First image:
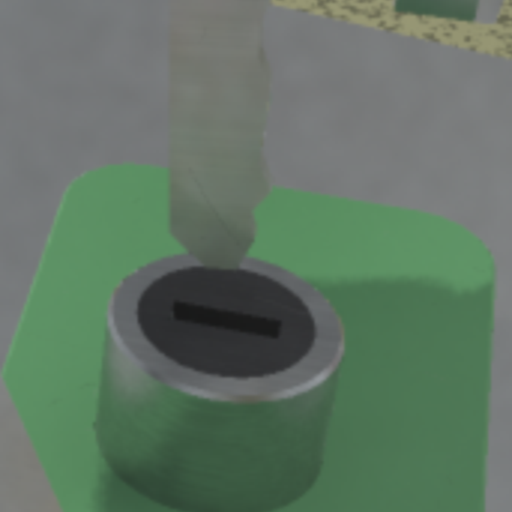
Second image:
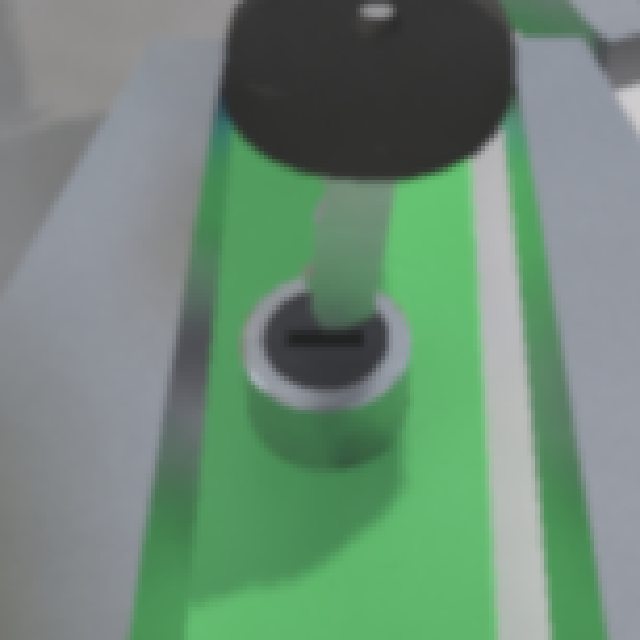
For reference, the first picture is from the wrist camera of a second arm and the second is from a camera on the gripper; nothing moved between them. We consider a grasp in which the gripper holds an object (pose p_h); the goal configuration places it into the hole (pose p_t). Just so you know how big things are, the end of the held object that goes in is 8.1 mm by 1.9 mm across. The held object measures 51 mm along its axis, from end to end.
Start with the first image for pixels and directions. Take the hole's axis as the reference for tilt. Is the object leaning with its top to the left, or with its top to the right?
Top to the left
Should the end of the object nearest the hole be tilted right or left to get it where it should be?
left
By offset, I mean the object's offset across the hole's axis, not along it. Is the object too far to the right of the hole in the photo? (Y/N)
N
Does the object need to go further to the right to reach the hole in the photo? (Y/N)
Y
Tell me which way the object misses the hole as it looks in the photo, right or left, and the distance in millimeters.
Left, 0.9 millimeters
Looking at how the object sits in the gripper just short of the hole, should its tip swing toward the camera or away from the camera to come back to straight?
Its tip should swing 1.7° away from the camera.
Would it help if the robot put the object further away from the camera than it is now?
No
